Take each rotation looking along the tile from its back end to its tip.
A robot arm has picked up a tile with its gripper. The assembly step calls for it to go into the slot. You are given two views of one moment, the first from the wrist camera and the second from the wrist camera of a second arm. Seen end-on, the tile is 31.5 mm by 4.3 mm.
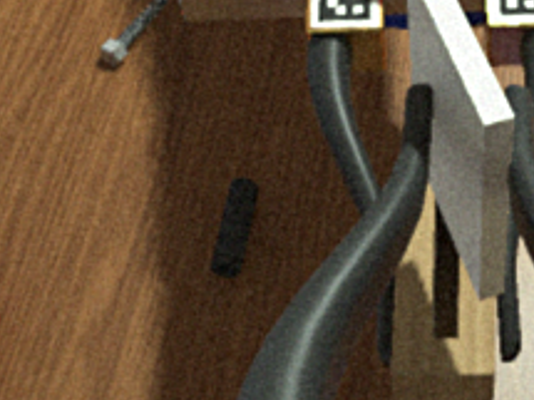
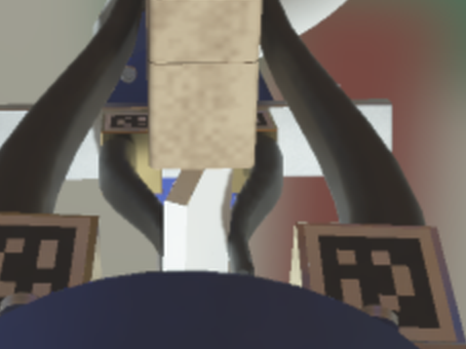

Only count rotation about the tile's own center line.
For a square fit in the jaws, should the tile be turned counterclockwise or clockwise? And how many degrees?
Clockwise, 22°
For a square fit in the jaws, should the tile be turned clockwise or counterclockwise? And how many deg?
Clockwise, 22°
